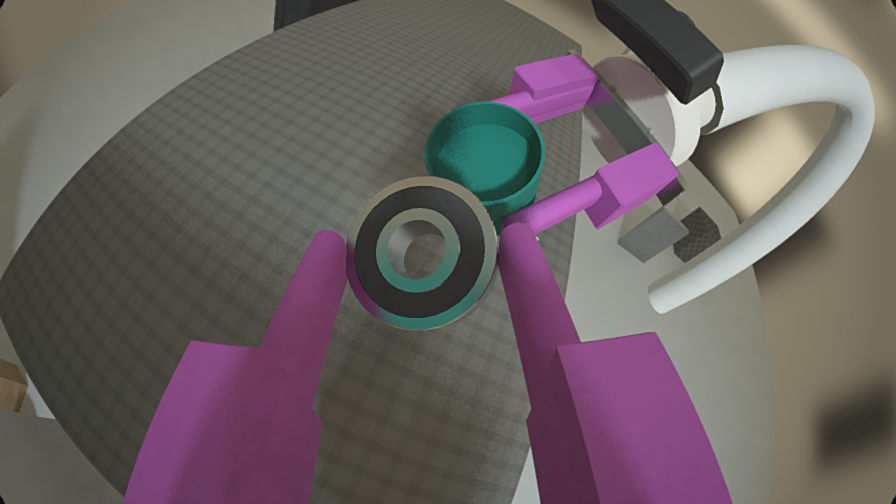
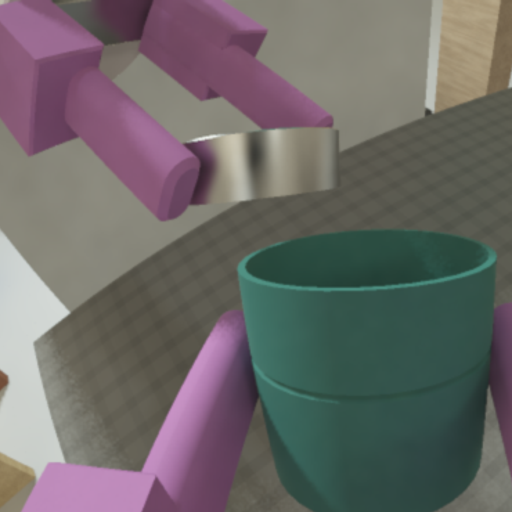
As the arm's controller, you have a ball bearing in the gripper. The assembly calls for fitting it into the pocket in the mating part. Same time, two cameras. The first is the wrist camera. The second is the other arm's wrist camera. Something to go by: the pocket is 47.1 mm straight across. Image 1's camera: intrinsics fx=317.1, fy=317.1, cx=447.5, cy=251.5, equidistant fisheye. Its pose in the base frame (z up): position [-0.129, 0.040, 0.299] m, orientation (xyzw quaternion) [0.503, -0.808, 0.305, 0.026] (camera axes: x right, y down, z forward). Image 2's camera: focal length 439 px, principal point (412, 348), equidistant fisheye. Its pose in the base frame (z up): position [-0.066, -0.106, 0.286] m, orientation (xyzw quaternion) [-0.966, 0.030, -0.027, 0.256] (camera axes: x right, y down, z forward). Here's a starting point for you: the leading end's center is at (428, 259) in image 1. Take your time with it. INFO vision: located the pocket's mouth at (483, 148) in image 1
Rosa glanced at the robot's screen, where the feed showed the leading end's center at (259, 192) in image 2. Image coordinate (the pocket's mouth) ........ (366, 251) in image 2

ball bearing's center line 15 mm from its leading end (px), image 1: (417, 249)
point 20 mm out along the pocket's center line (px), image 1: (480, 120)
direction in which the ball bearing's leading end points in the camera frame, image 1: [0.17, 0.21, 0.96]
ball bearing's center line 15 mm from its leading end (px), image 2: (255, 140)
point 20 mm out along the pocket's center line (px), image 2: (363, 148)
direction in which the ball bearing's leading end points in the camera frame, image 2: [0.01, 0.90, 0.43]
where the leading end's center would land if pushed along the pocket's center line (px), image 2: (262, 227)
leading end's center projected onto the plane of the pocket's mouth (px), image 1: (435, 264)
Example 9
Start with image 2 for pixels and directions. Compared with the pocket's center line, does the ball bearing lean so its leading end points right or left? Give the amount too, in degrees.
0°
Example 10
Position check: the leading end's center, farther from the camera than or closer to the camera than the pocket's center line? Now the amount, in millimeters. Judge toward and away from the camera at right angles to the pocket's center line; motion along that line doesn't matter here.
farther, 45.2 mm
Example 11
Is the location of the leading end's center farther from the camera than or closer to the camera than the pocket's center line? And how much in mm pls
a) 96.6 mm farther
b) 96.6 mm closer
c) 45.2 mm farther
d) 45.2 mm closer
c
